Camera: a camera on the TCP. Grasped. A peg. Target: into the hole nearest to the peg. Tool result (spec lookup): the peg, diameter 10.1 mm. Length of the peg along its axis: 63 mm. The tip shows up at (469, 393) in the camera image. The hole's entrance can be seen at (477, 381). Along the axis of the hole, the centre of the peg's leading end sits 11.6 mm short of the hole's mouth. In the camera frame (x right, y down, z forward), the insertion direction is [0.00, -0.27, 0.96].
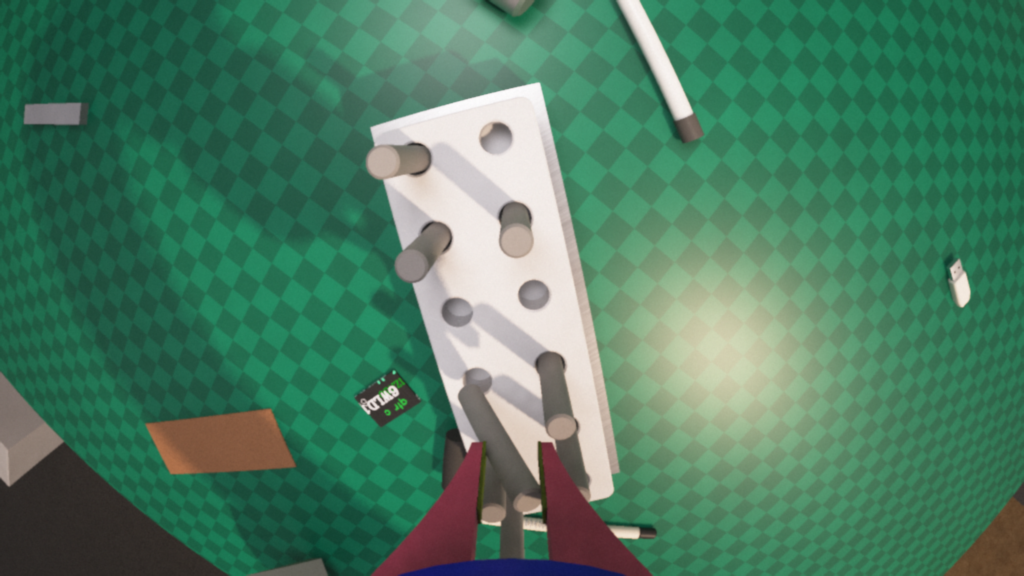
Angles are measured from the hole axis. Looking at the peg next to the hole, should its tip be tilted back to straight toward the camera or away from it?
Its tip should be tilted back away from the camera.

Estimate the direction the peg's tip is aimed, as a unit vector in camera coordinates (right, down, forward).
[-0.35, -0.35, 0.87]

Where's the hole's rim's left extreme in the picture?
(462, 379)

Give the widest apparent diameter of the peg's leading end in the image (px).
21 px

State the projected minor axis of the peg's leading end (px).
17 px

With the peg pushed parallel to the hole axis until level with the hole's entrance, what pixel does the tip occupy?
(471, 380)

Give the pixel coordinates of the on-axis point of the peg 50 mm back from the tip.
(514, 474)

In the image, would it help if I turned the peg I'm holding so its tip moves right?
Yes

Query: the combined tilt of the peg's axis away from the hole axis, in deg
21.5 degrees
